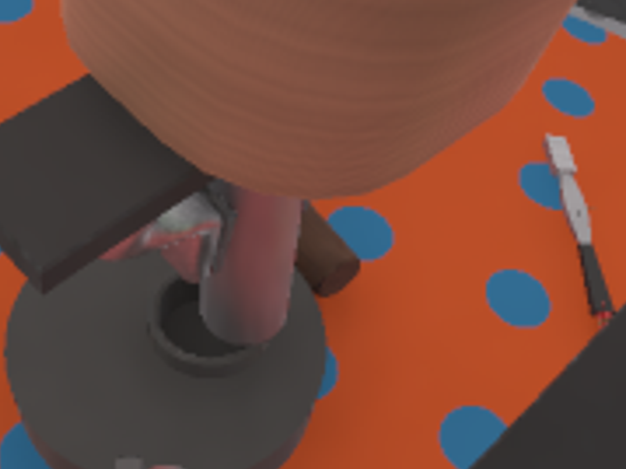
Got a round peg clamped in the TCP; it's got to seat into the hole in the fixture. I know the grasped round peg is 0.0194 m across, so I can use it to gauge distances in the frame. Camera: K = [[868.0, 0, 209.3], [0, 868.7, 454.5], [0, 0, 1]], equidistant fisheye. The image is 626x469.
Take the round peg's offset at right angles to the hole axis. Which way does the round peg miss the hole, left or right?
right
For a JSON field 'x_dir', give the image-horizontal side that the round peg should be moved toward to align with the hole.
left
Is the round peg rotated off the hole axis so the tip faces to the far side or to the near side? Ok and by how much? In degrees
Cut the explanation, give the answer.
4 deg to the far side
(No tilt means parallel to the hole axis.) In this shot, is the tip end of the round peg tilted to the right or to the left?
It's tilted to the right.
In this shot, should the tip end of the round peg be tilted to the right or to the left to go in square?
It should be tilted to the left.
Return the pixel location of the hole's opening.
(209, 310)
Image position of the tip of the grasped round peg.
(244, 307)
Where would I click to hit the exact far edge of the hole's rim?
(215, 268)
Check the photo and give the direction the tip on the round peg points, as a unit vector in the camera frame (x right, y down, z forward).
[0.01, 0.34, 0.94]
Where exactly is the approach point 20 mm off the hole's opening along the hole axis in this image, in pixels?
(213, 259)
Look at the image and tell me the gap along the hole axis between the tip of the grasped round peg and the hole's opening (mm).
7
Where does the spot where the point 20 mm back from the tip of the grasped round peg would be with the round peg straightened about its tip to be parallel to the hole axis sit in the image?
(251, 254)
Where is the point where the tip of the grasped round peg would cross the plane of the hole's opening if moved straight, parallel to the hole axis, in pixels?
(242, 322)
